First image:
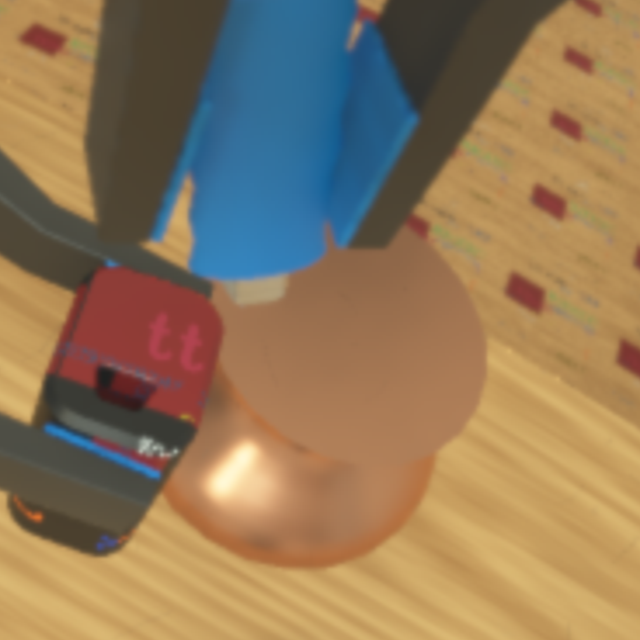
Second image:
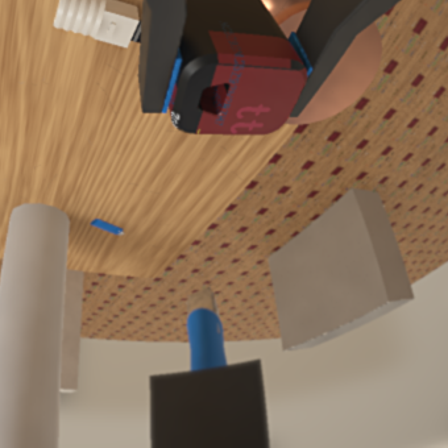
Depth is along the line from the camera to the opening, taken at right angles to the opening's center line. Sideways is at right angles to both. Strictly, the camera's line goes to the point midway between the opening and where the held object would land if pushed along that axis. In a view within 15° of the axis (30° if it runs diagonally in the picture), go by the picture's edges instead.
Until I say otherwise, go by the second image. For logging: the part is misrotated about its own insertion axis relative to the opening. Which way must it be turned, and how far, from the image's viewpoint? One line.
clockwise 23 degrees

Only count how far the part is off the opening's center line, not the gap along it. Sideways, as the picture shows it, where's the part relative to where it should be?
Too far left

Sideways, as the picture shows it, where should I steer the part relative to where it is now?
Further right

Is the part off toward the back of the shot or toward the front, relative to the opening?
Toward the back

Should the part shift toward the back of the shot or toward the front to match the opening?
Toward the front

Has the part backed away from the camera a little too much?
Yes

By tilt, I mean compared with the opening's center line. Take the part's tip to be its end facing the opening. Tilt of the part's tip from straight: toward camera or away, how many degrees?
Away, 15°
